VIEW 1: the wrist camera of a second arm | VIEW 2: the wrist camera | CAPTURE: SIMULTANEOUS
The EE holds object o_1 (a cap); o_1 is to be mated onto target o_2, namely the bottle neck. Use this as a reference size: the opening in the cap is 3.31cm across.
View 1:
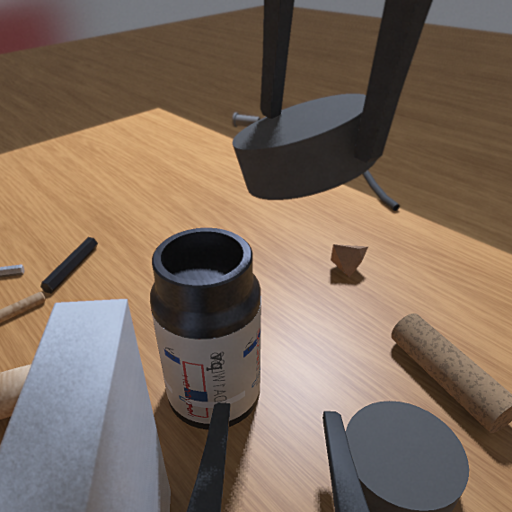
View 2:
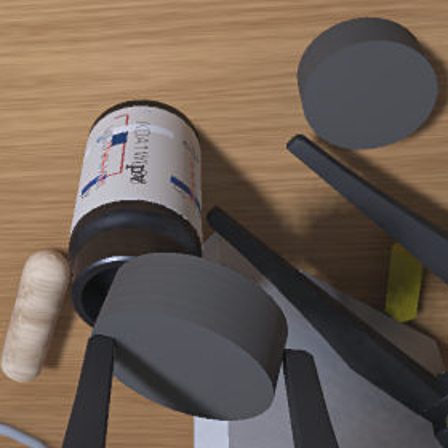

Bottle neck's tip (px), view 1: (202, 253)

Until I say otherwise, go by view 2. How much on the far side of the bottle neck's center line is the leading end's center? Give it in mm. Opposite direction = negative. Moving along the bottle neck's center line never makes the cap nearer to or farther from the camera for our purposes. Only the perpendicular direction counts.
-29

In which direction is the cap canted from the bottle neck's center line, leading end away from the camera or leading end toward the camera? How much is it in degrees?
Toward, 10°
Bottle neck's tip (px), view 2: (131, 301)
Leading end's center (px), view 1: (310, 169)
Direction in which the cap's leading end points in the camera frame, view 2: [0.35, -0.66, 0.66]
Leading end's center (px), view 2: (198, 309)

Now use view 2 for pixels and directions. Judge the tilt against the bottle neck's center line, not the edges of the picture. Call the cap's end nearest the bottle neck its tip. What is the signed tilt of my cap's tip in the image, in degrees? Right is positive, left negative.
16°
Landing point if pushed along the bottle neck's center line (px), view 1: (304, 245)
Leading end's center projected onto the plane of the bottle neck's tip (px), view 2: (197, 223)
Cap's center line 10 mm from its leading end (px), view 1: (302, 135)
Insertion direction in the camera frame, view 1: [0.04, 0.79, 0.61]

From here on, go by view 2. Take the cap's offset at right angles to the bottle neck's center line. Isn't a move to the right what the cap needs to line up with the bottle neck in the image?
No

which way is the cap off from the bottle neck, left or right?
right
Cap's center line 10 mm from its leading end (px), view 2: (185, 350)
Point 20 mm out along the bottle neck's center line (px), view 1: (197, 197)
